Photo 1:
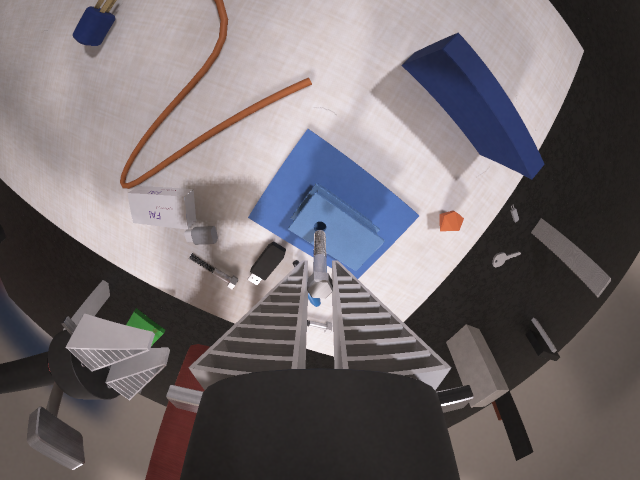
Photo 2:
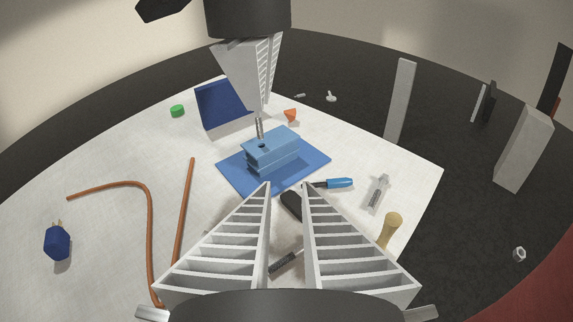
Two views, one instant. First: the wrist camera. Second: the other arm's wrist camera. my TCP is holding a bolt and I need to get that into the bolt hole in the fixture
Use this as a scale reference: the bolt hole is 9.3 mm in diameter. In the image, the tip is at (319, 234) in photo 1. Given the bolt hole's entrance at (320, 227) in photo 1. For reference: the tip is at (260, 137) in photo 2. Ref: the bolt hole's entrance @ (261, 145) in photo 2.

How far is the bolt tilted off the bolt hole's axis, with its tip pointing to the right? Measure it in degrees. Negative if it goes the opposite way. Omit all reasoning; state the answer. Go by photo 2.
0
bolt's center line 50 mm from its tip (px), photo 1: (319, 281)
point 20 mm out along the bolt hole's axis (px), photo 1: (320, 241)
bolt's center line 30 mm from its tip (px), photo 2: (258, 115)
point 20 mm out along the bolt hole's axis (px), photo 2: (259, 131)
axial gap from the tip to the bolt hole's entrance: 11 mm
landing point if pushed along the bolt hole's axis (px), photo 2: (261, 145)
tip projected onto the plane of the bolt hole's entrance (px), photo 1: (319, 227)
